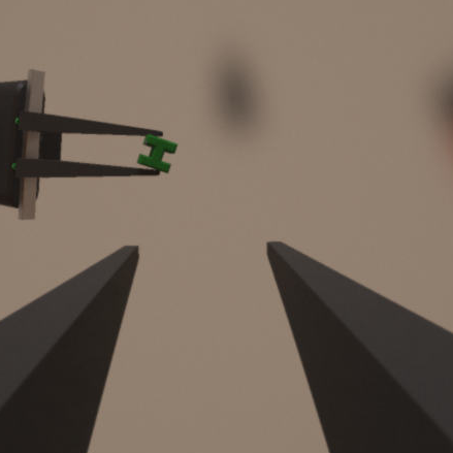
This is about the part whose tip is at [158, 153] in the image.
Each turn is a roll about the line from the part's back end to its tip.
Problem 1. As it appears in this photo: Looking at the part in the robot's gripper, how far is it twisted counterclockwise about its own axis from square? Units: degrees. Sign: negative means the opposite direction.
-15
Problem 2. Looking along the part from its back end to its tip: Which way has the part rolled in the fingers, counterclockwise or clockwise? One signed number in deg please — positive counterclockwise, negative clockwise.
15
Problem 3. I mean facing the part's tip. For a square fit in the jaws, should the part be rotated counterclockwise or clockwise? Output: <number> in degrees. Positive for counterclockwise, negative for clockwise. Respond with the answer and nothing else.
15
